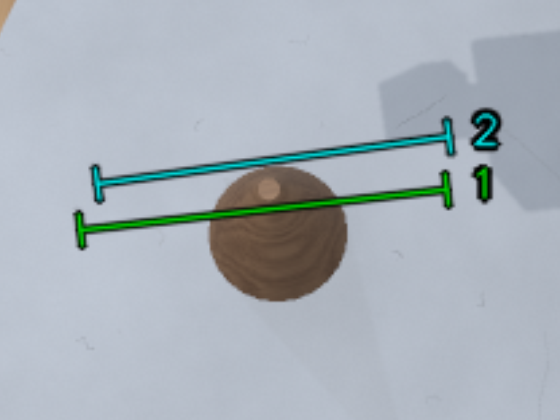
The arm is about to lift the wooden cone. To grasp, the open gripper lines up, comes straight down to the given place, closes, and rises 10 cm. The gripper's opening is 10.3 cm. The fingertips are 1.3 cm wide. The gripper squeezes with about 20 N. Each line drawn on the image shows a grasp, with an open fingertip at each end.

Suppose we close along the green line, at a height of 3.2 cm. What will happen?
It's held firmly, and lifts cleanly.
